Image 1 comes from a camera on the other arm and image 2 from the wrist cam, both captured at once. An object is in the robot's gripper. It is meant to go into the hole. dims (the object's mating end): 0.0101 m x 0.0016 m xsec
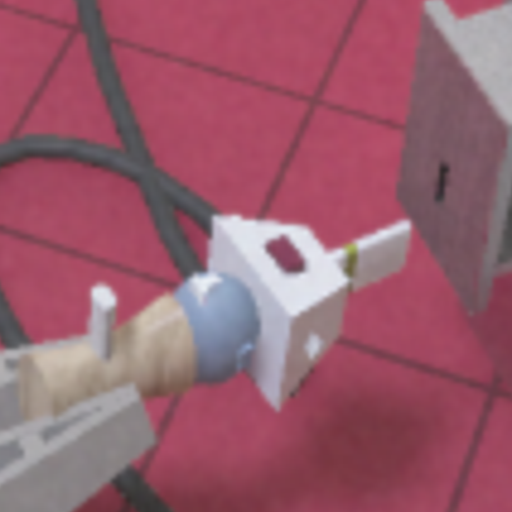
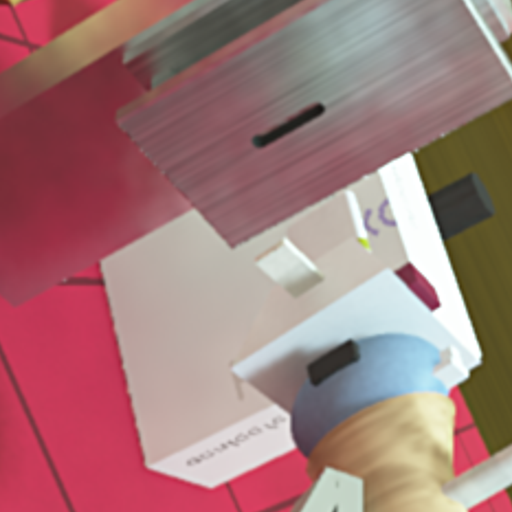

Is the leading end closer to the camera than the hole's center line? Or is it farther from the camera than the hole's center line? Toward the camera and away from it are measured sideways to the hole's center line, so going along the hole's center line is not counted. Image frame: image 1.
Closer

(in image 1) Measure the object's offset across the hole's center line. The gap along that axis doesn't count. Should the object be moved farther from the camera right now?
Yes

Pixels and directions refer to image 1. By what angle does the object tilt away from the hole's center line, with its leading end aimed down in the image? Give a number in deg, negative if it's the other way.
-3

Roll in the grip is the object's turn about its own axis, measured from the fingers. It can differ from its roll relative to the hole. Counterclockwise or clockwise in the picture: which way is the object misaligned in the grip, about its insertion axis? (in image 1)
clockwise

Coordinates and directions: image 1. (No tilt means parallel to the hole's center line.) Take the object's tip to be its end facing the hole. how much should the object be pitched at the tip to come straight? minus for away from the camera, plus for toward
+8°

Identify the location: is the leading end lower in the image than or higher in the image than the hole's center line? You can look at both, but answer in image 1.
Lower

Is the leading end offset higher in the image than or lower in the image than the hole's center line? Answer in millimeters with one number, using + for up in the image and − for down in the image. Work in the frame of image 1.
-6
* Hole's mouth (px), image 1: (441, 184)
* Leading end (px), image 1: (404, 245)
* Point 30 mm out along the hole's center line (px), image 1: (253, 251)
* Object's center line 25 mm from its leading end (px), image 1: (254, 310)
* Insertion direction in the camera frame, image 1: [0.91, -0.29, 0.31]
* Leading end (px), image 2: (318, 213)
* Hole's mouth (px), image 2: (288, 125)
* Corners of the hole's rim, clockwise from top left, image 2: (248, 138), (318, 99), (327, 111), (258, 150)
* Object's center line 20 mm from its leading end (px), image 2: (348, 325)
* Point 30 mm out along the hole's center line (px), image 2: (293, 279)
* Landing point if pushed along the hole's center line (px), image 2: (316, 167)
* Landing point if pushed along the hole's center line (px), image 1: (465, 222)

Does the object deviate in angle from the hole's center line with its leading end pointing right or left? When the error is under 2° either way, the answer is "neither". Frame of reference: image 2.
Left

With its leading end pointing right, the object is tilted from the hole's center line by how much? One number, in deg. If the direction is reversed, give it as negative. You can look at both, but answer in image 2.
-8
